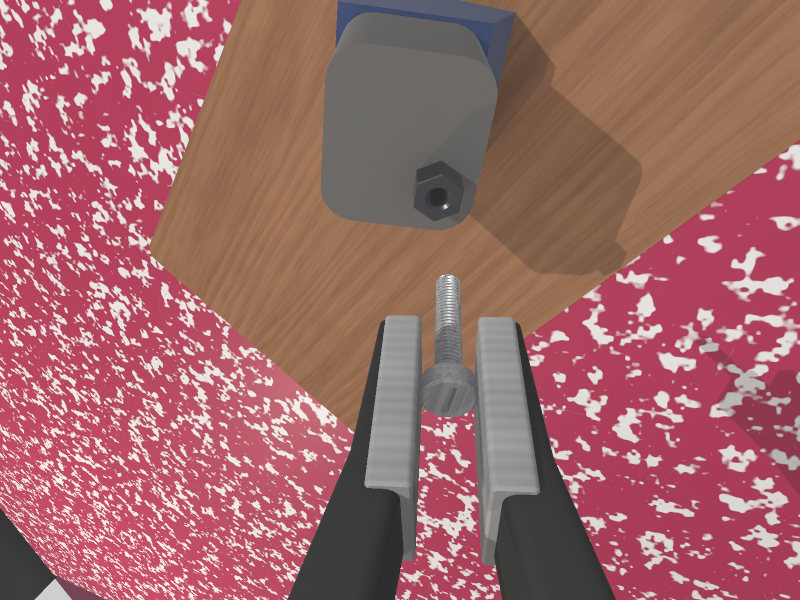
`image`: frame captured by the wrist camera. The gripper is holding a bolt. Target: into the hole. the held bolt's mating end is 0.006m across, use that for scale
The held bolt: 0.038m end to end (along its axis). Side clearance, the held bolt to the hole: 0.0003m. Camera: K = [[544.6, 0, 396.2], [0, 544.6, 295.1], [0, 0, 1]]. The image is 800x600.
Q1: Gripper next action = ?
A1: Swing the bolt's tail end 3° right, pivoting on its tip. Move the bolt 0.9 mm closer to the camera. Then guide it straight in.

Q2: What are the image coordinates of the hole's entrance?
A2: (438, 198)

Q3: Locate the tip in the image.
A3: (448, 283)

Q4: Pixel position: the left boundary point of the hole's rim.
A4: (427, 200)

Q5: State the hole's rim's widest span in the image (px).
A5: 21 px

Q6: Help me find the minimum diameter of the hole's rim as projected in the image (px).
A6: 19 px

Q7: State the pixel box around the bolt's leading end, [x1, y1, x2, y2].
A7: [436, 273, 459, 292]

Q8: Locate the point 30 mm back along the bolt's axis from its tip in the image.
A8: (448, 371)

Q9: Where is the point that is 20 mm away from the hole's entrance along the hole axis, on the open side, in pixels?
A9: (441, 231)

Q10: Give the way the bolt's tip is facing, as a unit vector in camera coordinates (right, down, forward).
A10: [0.07, -0.62, 0.78]

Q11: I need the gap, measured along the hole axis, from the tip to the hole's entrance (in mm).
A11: 43.2 mm

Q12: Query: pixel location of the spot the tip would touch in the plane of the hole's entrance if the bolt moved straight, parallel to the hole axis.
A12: (440, 201)
